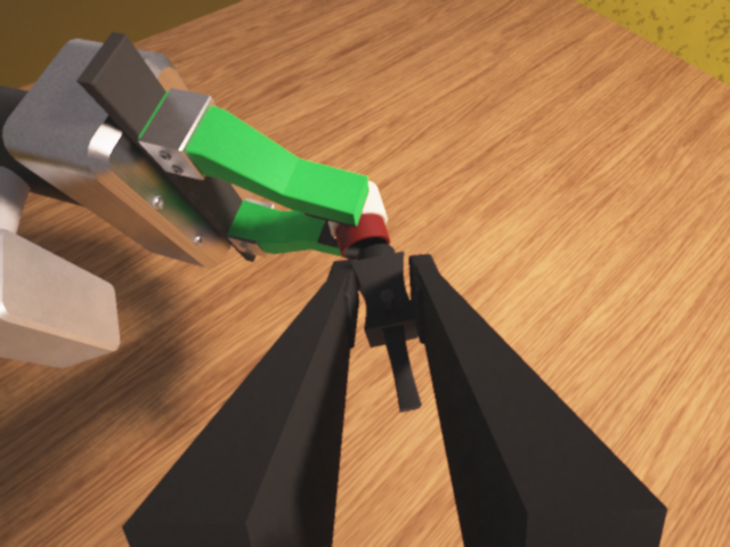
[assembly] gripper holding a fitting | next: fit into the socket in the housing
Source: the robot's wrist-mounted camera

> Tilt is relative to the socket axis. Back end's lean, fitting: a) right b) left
b
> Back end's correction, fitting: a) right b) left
a
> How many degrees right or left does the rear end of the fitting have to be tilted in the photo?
4° right.
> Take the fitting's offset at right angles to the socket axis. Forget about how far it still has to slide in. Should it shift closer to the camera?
Yes
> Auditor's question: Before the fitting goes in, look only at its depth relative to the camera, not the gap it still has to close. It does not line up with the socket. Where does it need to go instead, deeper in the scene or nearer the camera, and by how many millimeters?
Nearer the camera, 2.8 mm
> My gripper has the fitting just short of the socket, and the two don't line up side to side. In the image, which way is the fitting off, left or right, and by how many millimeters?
Right, 3.1 mm
